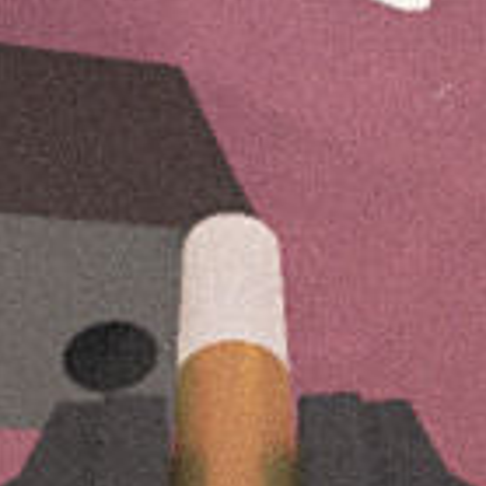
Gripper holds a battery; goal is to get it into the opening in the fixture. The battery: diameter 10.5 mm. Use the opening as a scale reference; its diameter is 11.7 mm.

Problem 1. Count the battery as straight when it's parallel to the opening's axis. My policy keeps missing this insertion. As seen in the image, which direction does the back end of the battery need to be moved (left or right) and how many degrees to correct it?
Right, 14.0 degrees
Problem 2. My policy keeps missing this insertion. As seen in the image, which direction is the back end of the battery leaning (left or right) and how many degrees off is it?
Left, 14.0 degrees
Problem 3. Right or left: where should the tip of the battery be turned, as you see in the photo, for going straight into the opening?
left
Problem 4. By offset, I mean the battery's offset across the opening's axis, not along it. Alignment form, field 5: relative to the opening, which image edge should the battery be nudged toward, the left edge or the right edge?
Left edge
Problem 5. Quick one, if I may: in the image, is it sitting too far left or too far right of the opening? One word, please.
right
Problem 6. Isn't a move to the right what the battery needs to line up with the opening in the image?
No
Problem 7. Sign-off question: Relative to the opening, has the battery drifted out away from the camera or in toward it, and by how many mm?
In toward the camera, 12.1 mm
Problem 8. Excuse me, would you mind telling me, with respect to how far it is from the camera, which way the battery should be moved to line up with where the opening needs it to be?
Farther from the camera
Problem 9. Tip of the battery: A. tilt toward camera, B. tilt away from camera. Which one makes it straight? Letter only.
A
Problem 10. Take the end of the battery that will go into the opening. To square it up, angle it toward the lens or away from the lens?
Toward the lens
